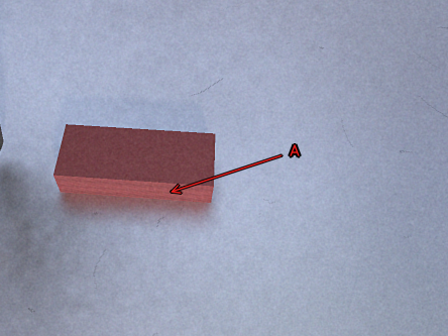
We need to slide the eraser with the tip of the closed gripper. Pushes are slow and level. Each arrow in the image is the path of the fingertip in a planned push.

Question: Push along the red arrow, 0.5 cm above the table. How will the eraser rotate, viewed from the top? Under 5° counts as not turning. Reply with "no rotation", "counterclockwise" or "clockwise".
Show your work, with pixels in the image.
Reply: The push goes from (281, 155) to (171, 191).
In the image, it goes mostly left.
The center of mass is at (137, 162).
The push's line passes below the center of mass.
Pushing left, below the center of mass, turns it clockwise.
Answer: clockwise
